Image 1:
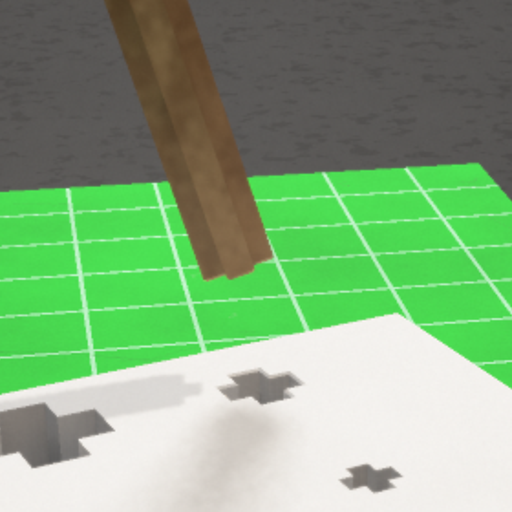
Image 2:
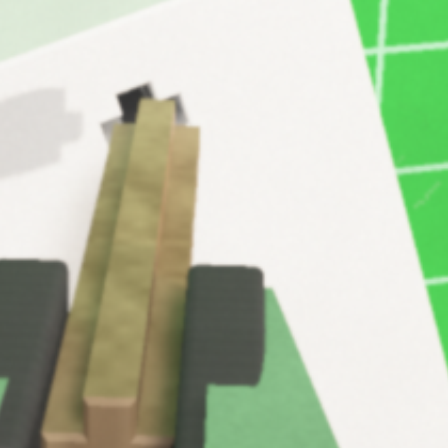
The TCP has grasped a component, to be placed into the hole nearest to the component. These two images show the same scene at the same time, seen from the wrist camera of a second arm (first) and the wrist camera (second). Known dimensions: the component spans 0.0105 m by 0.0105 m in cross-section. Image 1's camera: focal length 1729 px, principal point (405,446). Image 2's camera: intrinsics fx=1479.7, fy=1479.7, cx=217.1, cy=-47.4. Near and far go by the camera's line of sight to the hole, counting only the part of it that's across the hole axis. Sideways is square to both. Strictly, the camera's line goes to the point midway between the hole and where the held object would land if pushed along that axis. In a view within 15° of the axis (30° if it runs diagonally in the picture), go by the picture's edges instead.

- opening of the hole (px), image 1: (260,385)
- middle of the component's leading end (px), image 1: (238,267)
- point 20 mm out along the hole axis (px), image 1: (256,254)
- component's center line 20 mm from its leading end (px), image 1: (192,135)
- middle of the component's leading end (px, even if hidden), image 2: (157,138)
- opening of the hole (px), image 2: (144,125)
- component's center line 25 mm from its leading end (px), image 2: (144,225)
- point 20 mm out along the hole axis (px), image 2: (179,197)
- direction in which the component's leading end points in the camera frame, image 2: [0.02, -0.24, 0.97]
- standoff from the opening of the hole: 16 mm
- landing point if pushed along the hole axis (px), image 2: (131,84)
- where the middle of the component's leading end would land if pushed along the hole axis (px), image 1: (242,370)

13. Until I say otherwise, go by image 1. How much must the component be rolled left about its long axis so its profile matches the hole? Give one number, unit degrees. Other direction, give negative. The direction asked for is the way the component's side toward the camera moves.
-18

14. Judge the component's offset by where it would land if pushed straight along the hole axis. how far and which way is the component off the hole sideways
3 mm left

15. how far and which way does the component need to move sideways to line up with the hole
3 mm right

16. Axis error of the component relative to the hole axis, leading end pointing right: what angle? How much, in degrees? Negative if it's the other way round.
16

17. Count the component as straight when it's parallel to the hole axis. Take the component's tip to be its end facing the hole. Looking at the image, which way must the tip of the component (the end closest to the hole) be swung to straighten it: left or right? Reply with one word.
left

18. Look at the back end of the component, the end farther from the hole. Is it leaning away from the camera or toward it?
Away

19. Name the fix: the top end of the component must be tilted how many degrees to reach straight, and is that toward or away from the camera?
4 degrees toward the camera

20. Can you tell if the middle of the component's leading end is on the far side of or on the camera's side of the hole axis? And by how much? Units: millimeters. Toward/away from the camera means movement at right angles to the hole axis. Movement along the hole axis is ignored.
6 mm to the far side

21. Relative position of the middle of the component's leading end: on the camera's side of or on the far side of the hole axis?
far side
